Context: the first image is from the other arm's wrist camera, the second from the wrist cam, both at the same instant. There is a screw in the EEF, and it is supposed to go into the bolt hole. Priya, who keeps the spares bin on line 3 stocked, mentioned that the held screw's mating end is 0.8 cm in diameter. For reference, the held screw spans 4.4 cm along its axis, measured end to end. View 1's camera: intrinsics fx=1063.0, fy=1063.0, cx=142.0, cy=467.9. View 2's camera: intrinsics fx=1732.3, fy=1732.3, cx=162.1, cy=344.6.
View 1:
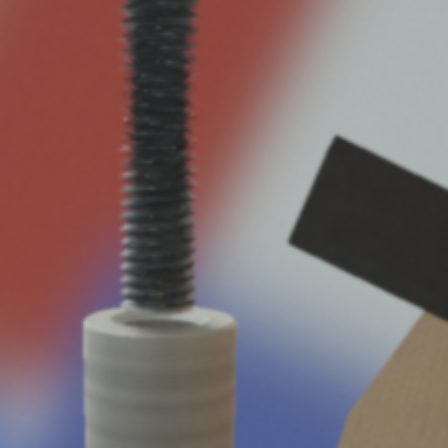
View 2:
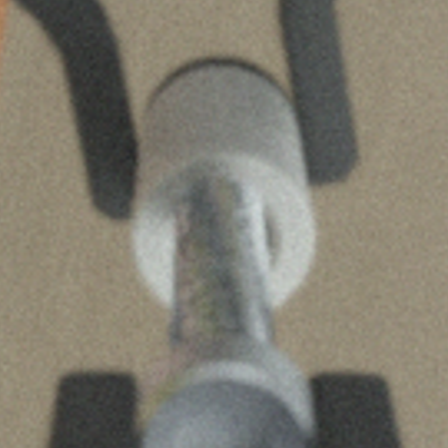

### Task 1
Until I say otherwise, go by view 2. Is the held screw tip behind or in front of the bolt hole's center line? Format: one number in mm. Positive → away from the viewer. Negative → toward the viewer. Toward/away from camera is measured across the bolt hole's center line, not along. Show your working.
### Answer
View 2: tip at (218, 213), bolt hole at (222, 241)
View 1: tip at (158, 308), bolt hole at (160, 318)
Let g be the gap along the axis, d the offset away from view 2's camera, and s the offset to the right in view 2
s ≈ -0.3 mm
In view 2 it looks -2.5 mm out along the axis: 0.38 g + 0.93 d = -2.5
In view 1 it looks 1.1 mm out along the axis: 0.98 g + 0.18 d + 0.03 s = 1.1
Solving: g = 1.8 mm, d = -3.4 mm
Answer: -3.4
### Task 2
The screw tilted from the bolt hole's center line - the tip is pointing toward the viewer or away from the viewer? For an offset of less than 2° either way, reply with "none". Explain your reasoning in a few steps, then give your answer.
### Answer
If it were straight, the screw would be seen about 21° from end-on
It's seen about 21° from end-on
Its rear end leans 21 - 21 = 0°
Answer: none
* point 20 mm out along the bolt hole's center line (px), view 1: (161, 123)
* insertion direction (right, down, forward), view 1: [0.00, 0.95, 0.32]
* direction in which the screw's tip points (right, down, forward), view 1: [0.00, 0.95, 0.32]
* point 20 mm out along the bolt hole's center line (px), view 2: (225, 334)
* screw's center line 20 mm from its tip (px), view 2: (220, 304)
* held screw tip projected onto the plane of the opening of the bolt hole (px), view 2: (218, 206)
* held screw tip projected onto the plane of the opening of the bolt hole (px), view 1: (158, 324)
